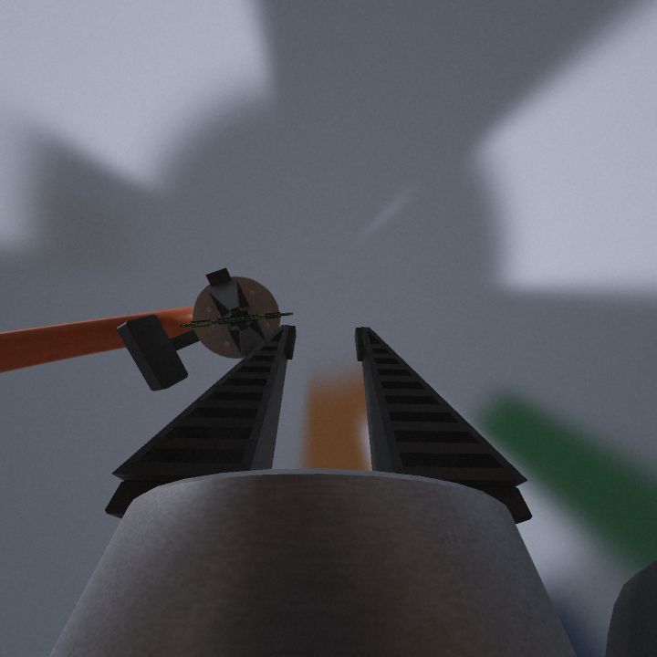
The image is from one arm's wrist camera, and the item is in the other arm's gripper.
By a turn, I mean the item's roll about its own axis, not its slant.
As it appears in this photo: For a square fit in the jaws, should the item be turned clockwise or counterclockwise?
Counterclockwise
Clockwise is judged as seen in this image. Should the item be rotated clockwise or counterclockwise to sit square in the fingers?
Counterclockwise
